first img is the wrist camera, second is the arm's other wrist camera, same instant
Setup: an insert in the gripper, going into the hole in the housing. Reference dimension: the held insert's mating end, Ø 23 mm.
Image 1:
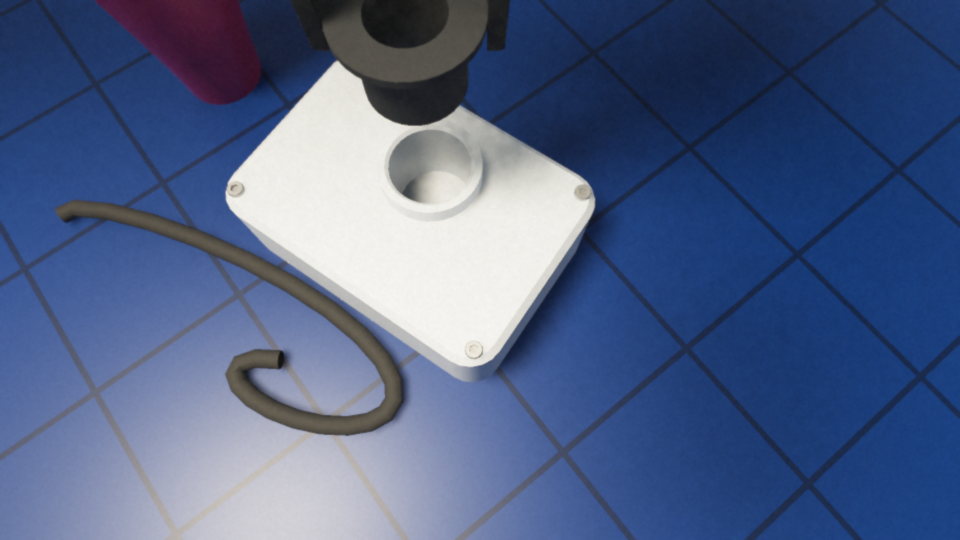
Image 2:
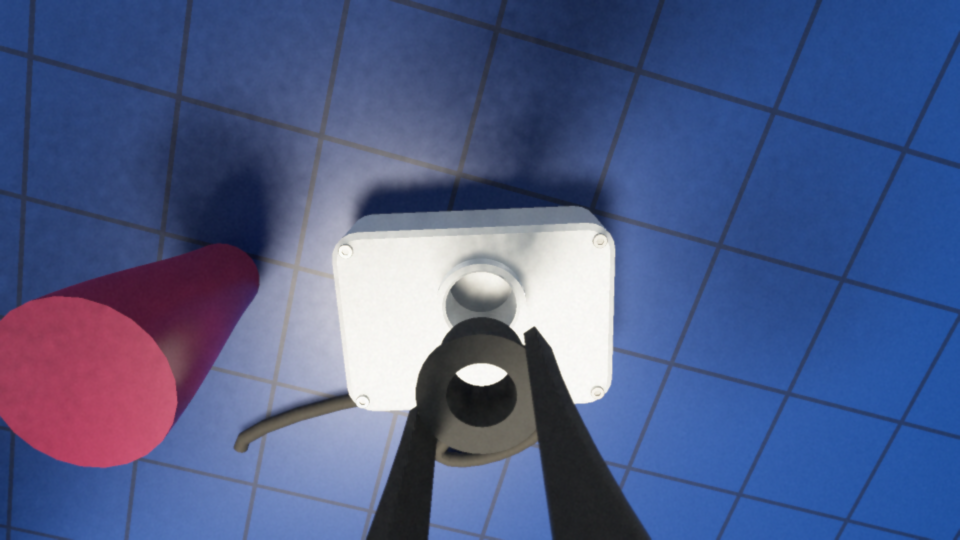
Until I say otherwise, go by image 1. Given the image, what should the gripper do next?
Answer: It's lined up and straight, so slide it straight in.
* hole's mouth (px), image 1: [429, 164]
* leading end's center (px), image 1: [416, 80]
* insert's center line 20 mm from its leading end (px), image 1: [405, 14]
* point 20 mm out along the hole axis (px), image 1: [423, 124]
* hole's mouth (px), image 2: [481, 307]
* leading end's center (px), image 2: [481, 357]
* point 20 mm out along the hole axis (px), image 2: [481, 331]
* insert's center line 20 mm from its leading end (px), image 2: [481, 394]
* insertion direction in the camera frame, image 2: [0.00, -0.30, 0.95]
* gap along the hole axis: 37.5 mm
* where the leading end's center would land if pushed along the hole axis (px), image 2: [481, 307]
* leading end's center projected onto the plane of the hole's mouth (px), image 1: [430, 164]
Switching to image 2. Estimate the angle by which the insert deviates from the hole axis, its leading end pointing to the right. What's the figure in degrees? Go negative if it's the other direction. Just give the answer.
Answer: +0.1
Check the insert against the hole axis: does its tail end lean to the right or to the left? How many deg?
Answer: left, 0.1 deg
